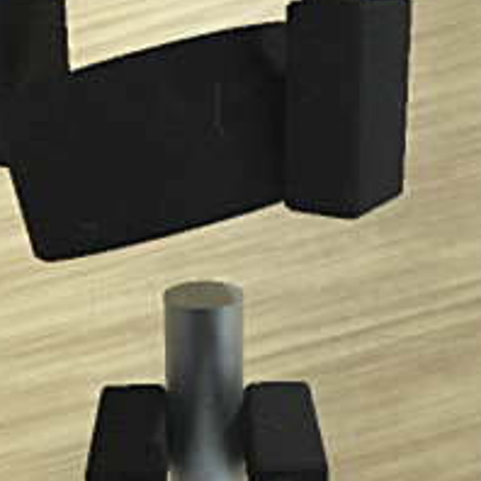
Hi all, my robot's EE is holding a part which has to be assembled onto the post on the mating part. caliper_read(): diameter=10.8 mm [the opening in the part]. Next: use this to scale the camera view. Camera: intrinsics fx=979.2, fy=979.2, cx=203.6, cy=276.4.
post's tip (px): (203, 294)
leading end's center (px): (184, 221)
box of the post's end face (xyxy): [163, 280, 244, 308]
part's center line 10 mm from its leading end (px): (160, 136)
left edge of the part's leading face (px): (38, 261)
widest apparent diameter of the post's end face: 81 px
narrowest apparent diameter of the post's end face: 27 px
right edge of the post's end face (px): (244, 293)
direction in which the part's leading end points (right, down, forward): [0.26, 0.96, 0.13]
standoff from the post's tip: 11 mm
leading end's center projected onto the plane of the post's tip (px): (186, 307)

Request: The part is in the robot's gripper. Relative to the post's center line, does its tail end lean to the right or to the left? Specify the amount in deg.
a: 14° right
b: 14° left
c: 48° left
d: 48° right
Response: b

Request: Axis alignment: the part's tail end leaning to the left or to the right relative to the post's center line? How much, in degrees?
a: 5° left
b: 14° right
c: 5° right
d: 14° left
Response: d

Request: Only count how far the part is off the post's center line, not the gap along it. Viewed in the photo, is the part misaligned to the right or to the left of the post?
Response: Left

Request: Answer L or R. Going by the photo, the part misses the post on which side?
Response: L

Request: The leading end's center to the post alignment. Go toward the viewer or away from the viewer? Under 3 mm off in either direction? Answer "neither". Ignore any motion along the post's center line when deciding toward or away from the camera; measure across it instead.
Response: away

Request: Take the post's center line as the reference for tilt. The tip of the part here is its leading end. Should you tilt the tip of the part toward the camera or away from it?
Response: away

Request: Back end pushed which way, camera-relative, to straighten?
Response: Toward the camera.
